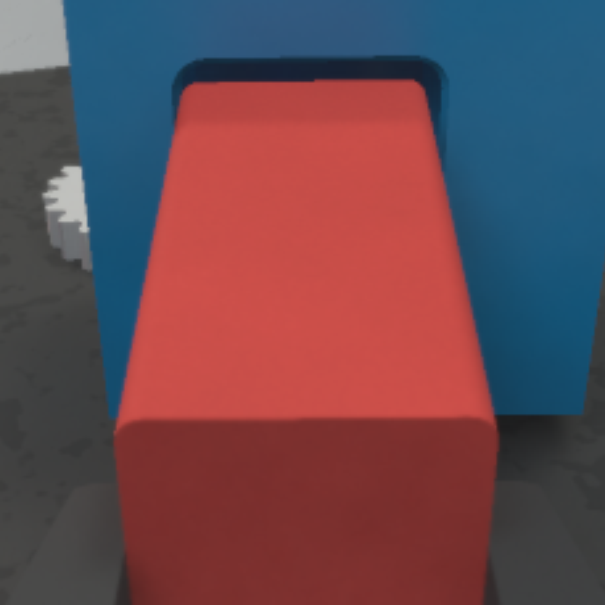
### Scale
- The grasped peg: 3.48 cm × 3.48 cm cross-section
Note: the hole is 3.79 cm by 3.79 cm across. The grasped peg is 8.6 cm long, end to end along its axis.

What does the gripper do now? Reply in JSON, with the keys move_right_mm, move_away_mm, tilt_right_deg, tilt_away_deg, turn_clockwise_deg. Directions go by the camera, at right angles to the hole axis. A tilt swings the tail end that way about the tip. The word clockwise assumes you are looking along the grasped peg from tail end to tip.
{"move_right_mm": 1.1, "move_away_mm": 0.1, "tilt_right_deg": 0, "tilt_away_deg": 0, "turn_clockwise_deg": 0}
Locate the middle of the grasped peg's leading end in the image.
(303, 196)
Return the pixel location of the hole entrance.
(310, 189)
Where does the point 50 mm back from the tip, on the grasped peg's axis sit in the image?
(304, 374)
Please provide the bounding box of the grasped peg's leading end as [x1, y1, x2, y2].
[179, 79, 426, 301]
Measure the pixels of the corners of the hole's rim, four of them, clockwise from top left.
(176, 65), (444, 62), (430, 300), (191, 302)
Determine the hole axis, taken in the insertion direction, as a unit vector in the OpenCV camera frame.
[0.01, -0.60, 0.80]
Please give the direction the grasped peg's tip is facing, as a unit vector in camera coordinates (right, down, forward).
[0.01, -0.60, 0.80]
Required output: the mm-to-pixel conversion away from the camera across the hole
6.2
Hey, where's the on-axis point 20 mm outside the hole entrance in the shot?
(311, 249)
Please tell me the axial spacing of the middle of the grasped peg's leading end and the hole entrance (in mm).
3 mm
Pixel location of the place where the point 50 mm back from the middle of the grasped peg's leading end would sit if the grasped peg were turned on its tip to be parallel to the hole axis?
(304, 374)
